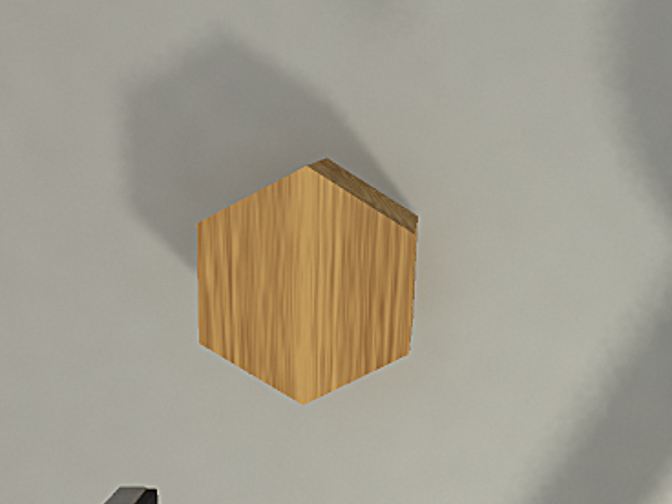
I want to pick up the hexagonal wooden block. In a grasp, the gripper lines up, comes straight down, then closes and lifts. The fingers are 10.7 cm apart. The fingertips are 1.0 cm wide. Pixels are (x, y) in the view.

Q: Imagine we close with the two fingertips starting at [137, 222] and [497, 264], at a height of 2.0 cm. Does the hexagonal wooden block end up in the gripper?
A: Yes.
